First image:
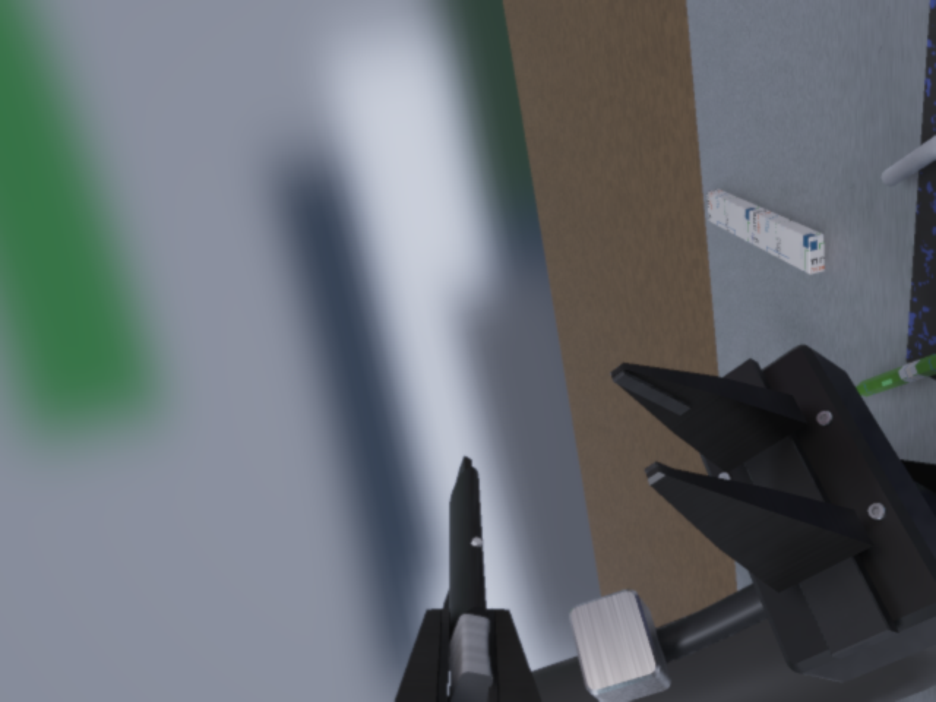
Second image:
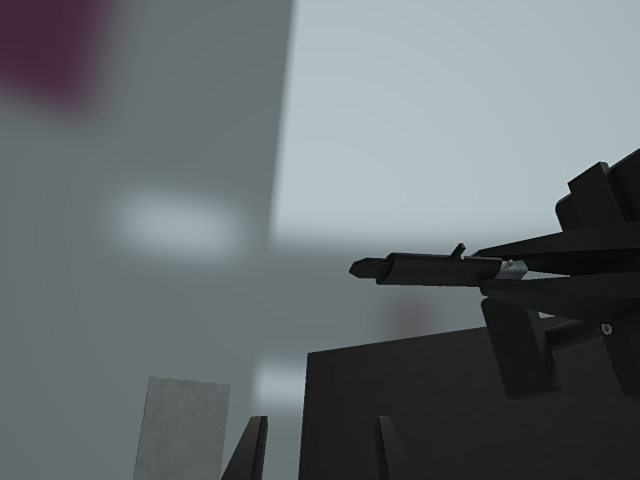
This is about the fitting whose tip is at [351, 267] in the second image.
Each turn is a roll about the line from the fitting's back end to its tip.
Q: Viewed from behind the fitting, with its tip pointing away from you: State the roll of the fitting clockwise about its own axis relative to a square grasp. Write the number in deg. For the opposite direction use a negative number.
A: 16
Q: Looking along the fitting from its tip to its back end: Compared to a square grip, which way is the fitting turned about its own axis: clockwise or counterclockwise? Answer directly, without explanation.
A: Counterclockwise
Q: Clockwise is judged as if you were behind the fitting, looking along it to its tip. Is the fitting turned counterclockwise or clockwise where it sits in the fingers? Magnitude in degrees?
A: Clockwise, 16°
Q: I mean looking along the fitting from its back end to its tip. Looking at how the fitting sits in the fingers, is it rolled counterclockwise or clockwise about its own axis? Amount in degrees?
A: Clockwise, 16°
